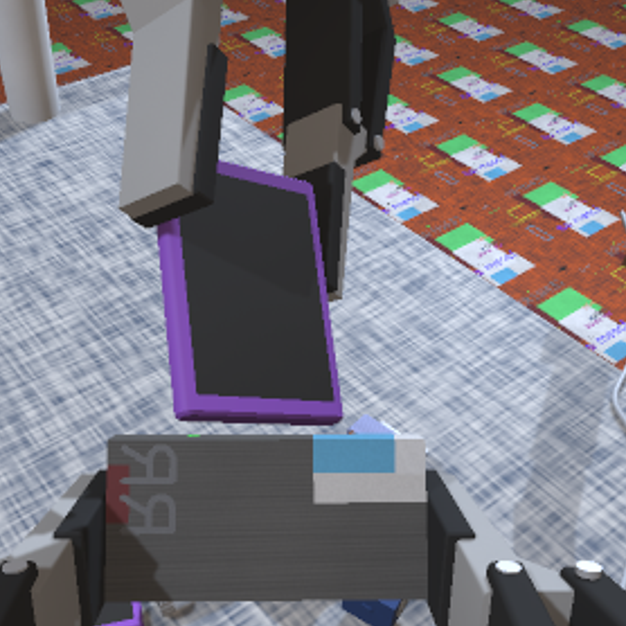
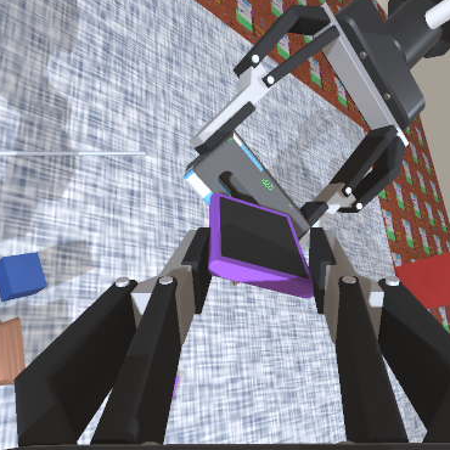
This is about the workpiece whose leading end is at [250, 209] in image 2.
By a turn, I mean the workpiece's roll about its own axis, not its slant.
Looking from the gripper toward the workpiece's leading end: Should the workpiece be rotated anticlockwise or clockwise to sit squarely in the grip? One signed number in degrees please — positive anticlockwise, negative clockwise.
22

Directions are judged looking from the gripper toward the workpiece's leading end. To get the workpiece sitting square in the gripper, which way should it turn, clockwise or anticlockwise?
anticlockwise

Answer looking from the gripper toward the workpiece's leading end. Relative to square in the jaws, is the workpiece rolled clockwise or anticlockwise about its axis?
clockwise

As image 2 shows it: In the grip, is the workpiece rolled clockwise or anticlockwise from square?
clockwise
